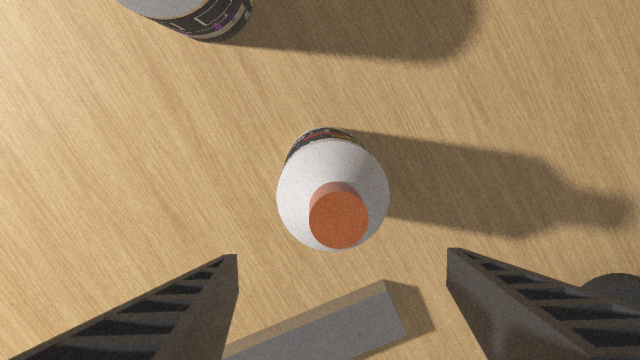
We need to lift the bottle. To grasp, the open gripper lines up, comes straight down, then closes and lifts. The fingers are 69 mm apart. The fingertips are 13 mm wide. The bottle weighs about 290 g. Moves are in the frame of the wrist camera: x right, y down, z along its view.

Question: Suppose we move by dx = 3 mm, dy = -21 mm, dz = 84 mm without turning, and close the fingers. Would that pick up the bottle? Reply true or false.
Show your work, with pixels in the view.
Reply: Open fingertips: (273, 199) and (407, 195)
Their height above the table: 134 mm
Way in: clear.
The fingers overlap it by 23 mm from their tips.
Width at the pads: 27 mm
Once gripped, the pads press on it head-on.
Weight: about 290 g
Center of mass: (329, 181), 6 mm horizontally from the middle of where it's gripped
The pads can hold that.
Answer: true

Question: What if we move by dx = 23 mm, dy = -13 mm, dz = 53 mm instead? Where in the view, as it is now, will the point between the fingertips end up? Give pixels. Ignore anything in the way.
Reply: (388, 217)

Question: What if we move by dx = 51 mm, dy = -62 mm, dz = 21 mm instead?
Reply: (475, 92)

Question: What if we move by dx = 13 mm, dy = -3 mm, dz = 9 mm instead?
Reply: (377, 257)

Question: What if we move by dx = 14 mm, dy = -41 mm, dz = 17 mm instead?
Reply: (378, 150)

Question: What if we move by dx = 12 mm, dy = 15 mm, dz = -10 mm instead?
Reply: (382, 323)

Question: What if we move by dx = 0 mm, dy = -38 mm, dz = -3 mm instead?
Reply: (343, 155)

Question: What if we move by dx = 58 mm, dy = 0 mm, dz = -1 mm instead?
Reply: (517, 270)

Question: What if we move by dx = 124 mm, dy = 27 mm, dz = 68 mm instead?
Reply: (595, 298)
